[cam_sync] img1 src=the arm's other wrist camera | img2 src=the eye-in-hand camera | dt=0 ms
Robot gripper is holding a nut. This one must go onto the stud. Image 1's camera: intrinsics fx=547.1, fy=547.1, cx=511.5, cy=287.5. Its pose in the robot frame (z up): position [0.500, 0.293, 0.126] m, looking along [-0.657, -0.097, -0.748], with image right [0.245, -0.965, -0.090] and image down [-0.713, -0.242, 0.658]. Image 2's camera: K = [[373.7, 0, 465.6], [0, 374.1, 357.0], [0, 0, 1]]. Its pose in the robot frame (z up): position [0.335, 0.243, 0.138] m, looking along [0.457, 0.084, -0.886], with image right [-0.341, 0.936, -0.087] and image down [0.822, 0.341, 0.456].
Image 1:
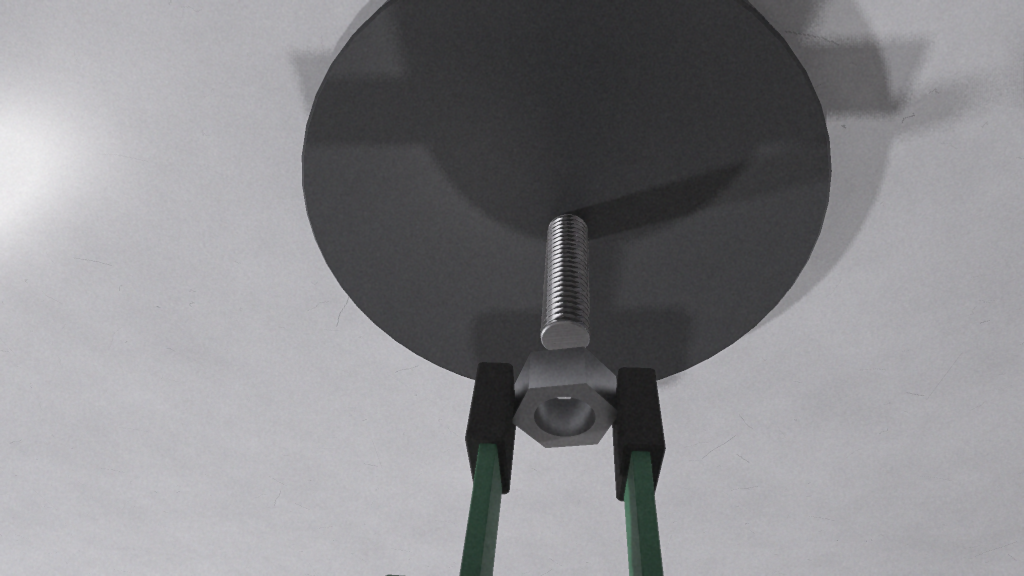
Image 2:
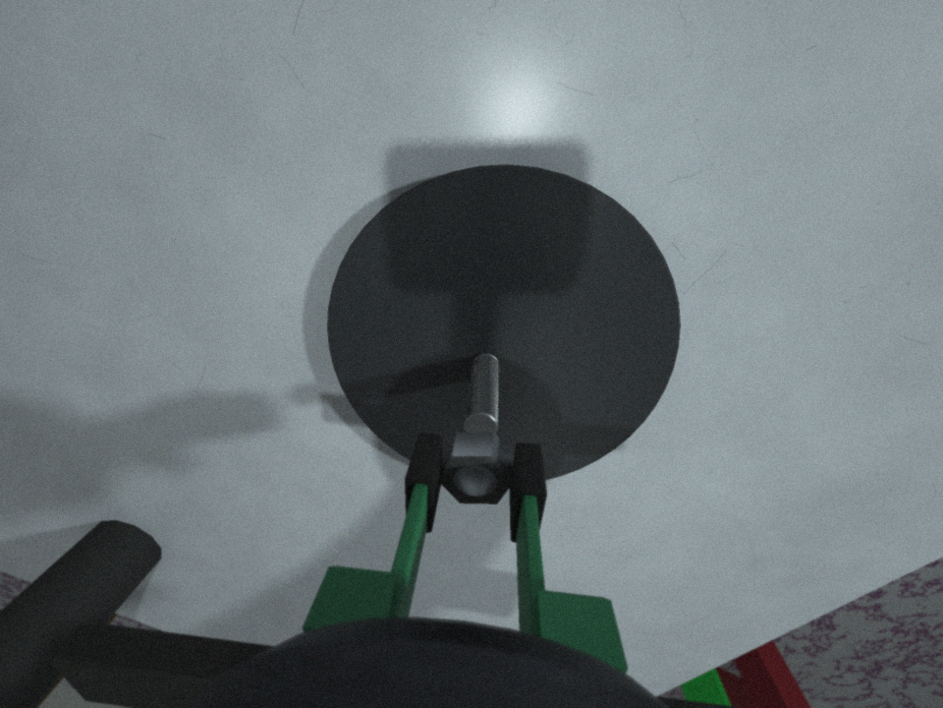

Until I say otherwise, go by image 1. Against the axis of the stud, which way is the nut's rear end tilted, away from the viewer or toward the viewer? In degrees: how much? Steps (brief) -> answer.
If it were straight, the nut would be seen about 51° from end-on
It's seen about 48° from end-on
Its rear end leans 51 - 48 = 3° toward the viewer, so its leading end points away from the viewer
=> 3° toward
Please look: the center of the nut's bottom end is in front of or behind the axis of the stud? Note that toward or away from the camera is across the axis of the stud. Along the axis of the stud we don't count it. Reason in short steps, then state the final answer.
Image 1: leading end at (564, 379), stud at (565, 339)
Image 2: leading end at (478, 455), stud at (480, 427)
Let g be the gap along the axis, d the offset away from image 1's camera, and s the offset to the right in image 1
s ≈ 0.0 mm
In image 1 it looks 8.7 mm out along the axis: 0.73 g + 0.69 d = 8.7
In image 2 it looks 8.5 mm out along the axis: 0.61 g - 0.79 d = 8.5
Solving: g = 12.8 mm, d = -0.9 mm
=> In front
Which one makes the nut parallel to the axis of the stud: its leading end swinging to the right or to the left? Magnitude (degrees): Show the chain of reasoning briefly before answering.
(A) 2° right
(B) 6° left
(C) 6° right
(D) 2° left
Leading end at (564, 379)
10 mm back along its center line: (564, 416)
If it were straight, that would be at (563, 418)
The difference has a component of 1.3 px to the right
At about 4.96 px/mm, that's 1.3 / 4.96 = 0.3 mm
Its rear end leans asin(0.3 / 10) = 2° that way, so its leading end points to the left
=> A
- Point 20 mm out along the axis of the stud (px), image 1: (563, 409)
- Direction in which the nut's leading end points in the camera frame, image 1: [0.07, -0.62, 0.78]
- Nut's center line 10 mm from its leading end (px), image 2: (475, 480)
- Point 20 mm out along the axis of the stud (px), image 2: (477, 470)
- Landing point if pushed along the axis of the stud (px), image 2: (480, 429)
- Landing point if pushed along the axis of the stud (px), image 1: (565, 337)
